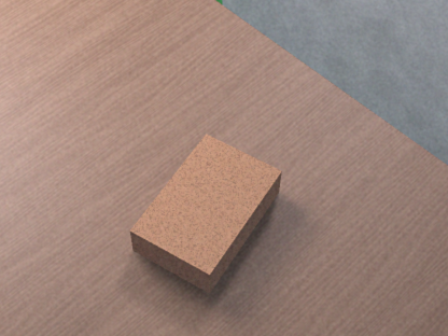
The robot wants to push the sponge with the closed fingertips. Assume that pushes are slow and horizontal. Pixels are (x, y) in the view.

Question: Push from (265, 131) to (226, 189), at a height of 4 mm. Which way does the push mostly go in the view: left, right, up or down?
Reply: down

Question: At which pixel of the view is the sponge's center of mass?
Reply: (207, 210)

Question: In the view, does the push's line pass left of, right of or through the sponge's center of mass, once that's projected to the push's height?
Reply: Through it

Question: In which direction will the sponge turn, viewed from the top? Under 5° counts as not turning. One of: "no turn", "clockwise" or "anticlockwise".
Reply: no turn
